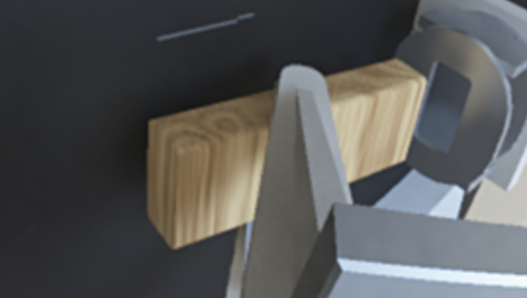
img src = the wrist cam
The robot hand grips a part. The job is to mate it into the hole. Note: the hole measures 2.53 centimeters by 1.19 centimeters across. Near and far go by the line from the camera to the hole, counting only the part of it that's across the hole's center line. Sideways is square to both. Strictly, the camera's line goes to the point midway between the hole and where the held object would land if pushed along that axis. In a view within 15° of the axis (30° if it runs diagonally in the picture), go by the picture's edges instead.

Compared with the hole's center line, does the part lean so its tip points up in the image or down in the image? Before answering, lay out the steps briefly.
Tip at [398, 111]
50 mm back along its center line: [227, 166]
If it were straight, that would be at [247, 199]
The difference has a component of 38.2 px up in the image
At about 4.99 px/mm, that's 38.2 / 4.99 = 7.7 mm
Its tail end leans asin(7.7 / 50) = 9° that way, so its tip points down in the image
=> Down

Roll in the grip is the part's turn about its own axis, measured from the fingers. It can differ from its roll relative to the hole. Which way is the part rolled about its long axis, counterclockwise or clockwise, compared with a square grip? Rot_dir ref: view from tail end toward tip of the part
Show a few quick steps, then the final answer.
Across its tip, its midline runs from [387, 151] to [410, 67]
Square in the fingers, that would run from [382, 146] to [416, 72]
So it's rolled about 10° counterclockwise
=> Counterclockwise

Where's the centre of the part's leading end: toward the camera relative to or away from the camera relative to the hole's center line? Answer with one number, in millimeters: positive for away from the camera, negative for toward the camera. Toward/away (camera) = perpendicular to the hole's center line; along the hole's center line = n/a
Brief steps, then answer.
Tip at [398, 111], hole at [440, 110]
Gap along the axis ≈ 10.6 mm
Pushed straight in, it lands at [422, 96]
Its miss has a component of 8.3 px away from the camera
Scale that way ≈ 2.91 px/mm
Offset = 8.3 / 2.91 = 2.9 mm
=> 2.9

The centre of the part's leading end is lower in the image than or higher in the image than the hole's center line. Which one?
Higher

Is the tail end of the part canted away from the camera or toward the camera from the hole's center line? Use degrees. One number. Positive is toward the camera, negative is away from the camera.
-1

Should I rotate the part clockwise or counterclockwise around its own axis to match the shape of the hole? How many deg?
Clockwise, 3 deg

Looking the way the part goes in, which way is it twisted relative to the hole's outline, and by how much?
Counterclockwise, 3°

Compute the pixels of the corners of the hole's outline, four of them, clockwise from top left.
[434, 58], [473, 81], [446, 158], [411, 135]

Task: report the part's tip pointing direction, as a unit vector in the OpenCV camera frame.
[0.75, -0.16, 0.64]
